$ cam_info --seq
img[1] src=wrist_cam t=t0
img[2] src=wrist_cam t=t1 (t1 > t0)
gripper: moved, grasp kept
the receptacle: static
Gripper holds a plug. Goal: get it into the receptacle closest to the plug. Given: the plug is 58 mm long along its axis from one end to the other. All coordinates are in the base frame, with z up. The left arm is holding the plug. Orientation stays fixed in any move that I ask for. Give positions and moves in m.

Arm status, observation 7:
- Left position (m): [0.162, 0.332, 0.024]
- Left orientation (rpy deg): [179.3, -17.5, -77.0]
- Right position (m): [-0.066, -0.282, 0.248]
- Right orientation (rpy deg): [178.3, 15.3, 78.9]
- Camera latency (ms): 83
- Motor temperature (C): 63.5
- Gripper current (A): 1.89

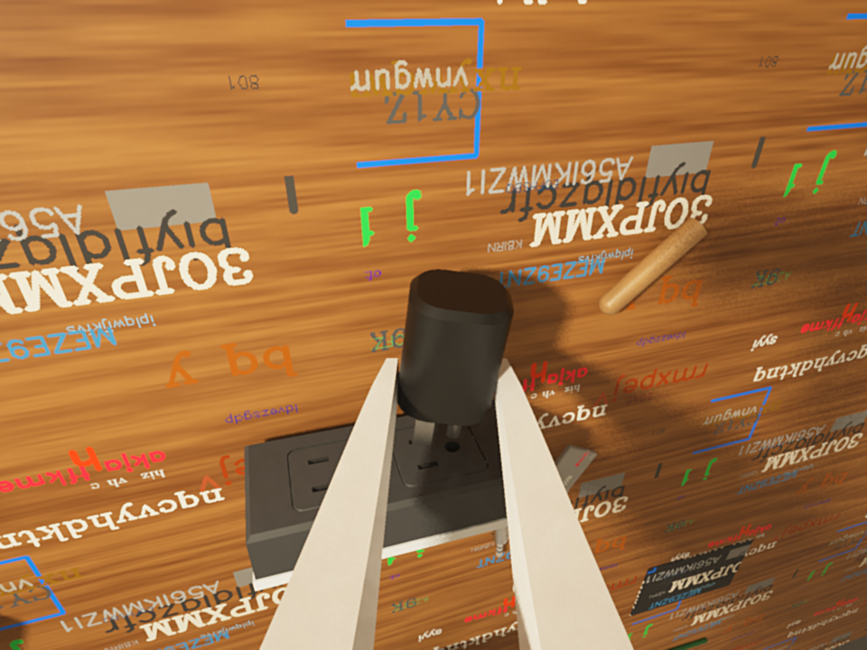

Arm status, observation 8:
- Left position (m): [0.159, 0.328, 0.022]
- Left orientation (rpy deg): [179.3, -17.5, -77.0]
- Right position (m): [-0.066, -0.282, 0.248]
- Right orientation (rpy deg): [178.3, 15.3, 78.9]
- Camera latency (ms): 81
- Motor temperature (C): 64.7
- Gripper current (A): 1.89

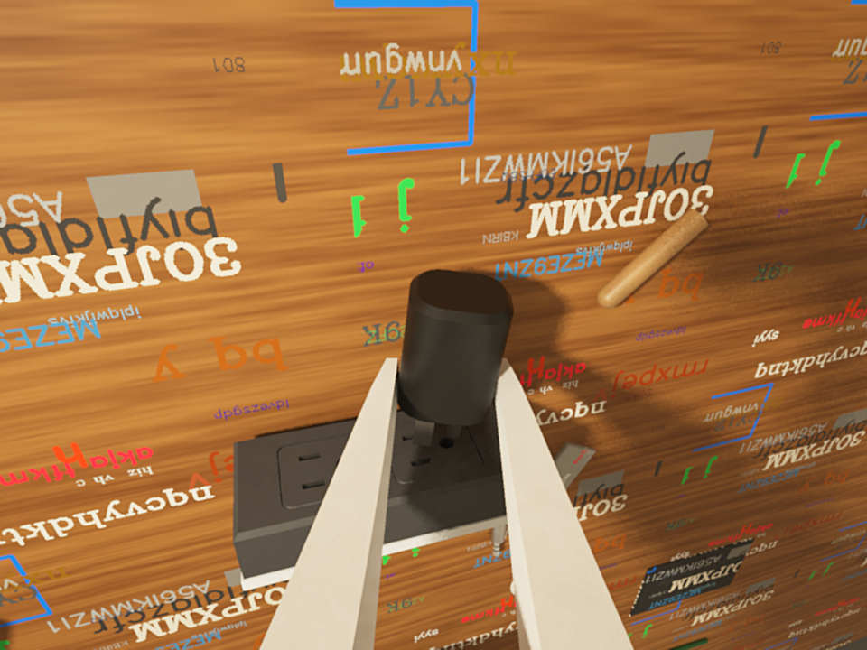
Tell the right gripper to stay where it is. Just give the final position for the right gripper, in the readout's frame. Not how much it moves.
[-0.066, -0.282, 0.248]
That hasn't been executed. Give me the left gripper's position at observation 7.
[0.162, 0.332, 0.024]
